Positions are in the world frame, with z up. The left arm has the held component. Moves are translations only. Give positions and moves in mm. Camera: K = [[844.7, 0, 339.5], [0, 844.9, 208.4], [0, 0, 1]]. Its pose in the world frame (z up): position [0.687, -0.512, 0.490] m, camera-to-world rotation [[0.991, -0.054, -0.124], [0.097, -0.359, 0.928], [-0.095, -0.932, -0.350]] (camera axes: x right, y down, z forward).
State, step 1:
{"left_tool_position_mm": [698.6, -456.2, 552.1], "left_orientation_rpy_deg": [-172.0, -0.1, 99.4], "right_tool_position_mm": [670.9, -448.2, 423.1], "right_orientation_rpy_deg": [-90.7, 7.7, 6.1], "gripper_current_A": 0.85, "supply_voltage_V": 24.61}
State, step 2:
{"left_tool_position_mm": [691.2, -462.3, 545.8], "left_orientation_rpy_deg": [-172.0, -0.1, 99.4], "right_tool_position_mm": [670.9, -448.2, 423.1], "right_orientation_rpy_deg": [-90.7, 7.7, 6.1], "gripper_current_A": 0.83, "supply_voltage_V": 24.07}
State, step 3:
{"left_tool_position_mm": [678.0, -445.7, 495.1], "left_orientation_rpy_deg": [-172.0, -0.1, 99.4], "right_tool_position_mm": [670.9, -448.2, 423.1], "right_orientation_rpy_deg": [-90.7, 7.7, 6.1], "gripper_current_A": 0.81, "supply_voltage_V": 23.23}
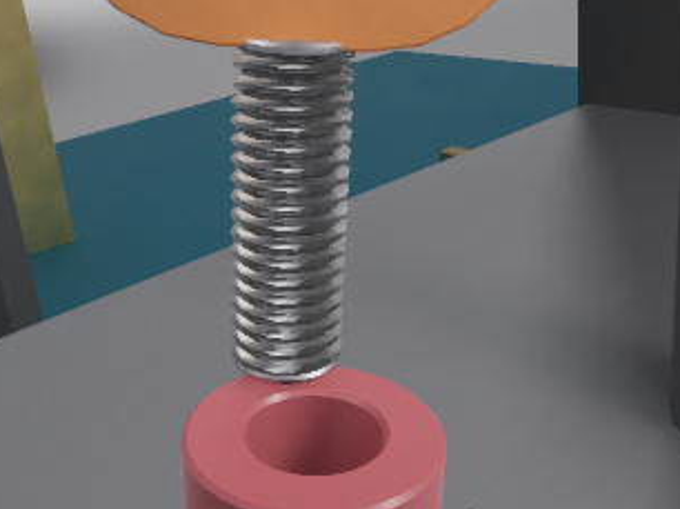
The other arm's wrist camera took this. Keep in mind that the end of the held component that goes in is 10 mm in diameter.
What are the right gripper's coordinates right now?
[670.9, -448.2, 423.1]
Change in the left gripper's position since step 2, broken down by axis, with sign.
[-13.2, 16.6, -50.7]
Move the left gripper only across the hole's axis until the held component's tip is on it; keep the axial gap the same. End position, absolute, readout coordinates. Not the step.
[681.9, -455.8, 495.0]
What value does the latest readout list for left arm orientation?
[-172.0, -0.1, 99.4]
